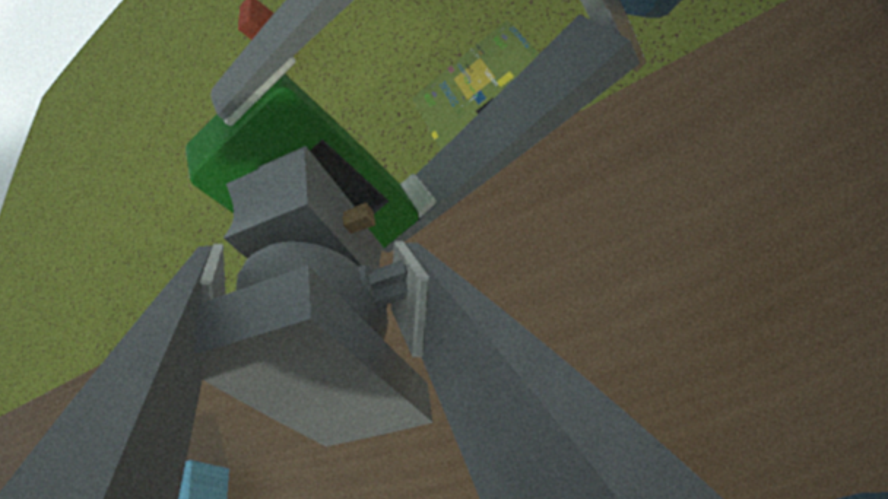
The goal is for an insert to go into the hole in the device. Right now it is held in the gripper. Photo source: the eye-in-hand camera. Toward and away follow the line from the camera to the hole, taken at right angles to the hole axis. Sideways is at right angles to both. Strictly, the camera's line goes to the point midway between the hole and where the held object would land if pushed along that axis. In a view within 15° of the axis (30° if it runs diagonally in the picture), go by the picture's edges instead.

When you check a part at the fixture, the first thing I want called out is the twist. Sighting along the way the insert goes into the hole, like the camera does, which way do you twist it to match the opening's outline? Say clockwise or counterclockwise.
counterclockwise
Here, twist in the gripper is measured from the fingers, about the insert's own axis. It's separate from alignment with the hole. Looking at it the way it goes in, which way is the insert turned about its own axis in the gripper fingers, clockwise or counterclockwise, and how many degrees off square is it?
31° counterclockwise
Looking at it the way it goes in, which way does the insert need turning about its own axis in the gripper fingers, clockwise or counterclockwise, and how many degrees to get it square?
31° clockwise
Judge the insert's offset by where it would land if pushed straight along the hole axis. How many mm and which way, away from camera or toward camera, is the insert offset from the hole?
16 mm toward the camera.
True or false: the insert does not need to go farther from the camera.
False
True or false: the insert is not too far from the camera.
True
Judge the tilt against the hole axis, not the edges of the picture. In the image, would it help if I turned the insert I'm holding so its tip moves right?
No
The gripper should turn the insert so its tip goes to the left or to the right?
So the tip goes to the left.
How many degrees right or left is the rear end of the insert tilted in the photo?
15° left.
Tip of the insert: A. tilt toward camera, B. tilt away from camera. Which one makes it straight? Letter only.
B
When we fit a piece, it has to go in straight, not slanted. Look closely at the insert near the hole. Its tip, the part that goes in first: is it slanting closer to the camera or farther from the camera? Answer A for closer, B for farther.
A
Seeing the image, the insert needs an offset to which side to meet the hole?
The right
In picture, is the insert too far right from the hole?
No
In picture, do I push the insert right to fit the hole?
Yes
